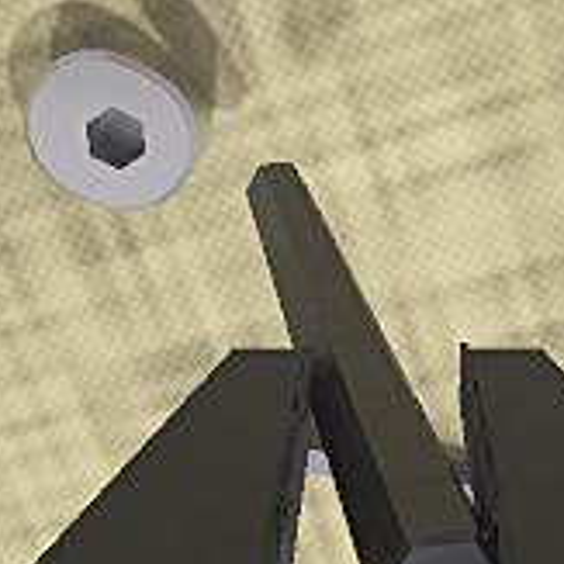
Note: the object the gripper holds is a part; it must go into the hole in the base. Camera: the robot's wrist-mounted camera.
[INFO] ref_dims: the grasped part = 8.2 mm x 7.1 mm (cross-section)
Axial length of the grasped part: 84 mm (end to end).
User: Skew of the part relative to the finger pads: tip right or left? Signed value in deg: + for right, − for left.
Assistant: -12
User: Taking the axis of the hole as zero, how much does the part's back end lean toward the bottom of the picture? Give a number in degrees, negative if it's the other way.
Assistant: 1
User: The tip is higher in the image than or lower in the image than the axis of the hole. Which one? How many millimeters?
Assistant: Lower, 5 mm
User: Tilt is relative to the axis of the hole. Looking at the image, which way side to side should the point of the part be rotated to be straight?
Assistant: Right
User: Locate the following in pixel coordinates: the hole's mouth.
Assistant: (115, 138)
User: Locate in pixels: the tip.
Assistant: (276, 188)
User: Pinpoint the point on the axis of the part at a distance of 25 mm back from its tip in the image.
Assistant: (302, 250)
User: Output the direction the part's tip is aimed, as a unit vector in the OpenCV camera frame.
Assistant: [-0.21, -0.31, 0.93]
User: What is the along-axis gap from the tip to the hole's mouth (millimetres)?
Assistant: 8 mm
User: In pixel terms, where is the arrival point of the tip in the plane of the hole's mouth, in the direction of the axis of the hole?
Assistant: (282, 173)
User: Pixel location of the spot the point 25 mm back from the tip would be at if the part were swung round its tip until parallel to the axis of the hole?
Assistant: (254, 247)
